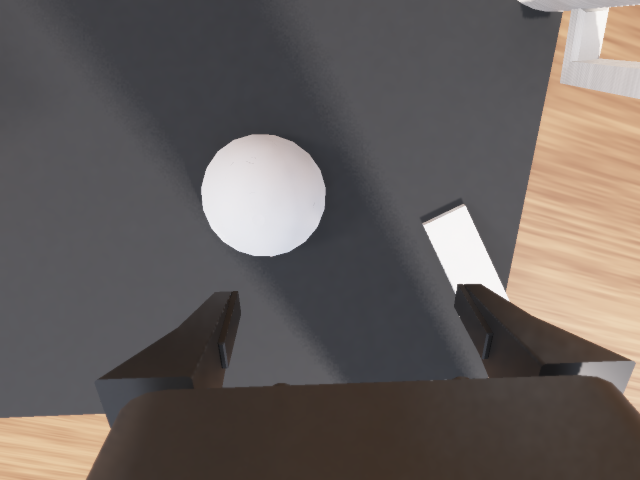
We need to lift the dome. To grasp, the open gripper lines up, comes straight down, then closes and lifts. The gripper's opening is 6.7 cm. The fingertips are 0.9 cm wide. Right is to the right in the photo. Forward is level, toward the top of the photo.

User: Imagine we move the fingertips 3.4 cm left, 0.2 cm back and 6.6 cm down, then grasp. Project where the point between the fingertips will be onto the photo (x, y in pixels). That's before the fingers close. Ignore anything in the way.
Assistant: (259, 219)

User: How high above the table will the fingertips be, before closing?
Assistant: 3.4 cm

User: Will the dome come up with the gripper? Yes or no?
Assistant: No

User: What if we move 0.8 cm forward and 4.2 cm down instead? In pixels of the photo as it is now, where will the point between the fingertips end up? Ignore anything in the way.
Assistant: (339, 220)

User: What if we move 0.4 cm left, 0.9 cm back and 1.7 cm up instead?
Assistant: (336, 359)

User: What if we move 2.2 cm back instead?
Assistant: (346, 352)

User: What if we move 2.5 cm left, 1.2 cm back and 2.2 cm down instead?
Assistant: (273, 293)

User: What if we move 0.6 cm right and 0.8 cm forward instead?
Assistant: (368, 276)

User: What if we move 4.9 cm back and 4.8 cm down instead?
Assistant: (335, 326)

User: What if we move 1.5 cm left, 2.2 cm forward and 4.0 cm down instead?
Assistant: (301, 188)
